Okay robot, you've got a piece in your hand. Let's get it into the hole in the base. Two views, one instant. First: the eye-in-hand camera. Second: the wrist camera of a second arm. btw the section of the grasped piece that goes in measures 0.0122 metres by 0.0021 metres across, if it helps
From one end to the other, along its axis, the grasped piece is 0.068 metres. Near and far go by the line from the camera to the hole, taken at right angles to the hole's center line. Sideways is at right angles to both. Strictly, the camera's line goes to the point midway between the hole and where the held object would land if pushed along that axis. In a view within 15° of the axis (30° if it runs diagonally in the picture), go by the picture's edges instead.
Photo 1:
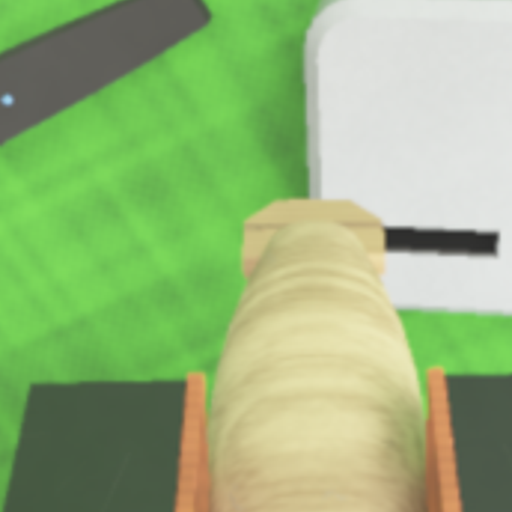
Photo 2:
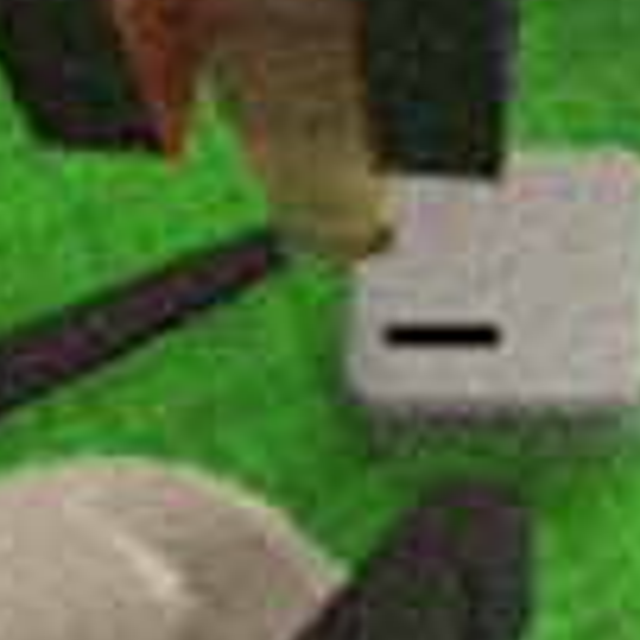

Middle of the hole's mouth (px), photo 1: [430, 241]
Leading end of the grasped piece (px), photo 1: [313, 205]
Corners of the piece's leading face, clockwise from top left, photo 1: [276, 200], [349, 199], [349, 209], [277, 211]
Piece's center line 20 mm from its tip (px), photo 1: [315, 325]
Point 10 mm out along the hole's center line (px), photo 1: [419, 296]
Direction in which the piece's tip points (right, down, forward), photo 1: [-0.03, -0.45, 0.89]
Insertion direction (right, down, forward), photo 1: [0.13, -0.44, 0.89]
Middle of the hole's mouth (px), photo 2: [442, 336]
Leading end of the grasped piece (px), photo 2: [343, 253]
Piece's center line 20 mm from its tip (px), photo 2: [323, 169]
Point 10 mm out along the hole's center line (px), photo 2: [422, 299]
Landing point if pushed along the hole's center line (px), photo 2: [359, 279]
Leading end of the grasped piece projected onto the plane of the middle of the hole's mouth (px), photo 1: [324, 170]

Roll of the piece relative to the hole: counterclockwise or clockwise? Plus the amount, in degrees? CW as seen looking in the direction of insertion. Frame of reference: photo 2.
1 degree clockwise

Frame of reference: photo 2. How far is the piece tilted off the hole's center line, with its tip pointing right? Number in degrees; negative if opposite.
-8

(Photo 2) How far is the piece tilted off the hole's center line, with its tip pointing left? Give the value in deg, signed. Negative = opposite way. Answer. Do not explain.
8

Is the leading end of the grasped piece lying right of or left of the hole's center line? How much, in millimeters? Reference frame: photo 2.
4.7 mm left

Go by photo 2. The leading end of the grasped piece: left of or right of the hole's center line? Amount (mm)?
4.7 mm left

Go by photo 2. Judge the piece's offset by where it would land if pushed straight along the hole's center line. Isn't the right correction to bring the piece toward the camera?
Yes

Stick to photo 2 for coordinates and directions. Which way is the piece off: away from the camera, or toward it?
away

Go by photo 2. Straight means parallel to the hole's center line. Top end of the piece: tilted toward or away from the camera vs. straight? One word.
toward

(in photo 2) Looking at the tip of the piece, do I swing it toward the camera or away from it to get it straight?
Toward

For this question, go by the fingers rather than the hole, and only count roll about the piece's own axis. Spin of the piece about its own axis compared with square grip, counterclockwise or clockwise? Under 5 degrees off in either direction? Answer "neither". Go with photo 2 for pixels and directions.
neither

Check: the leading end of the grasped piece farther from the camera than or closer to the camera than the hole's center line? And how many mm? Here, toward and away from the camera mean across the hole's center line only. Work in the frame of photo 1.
4.7 mm closer
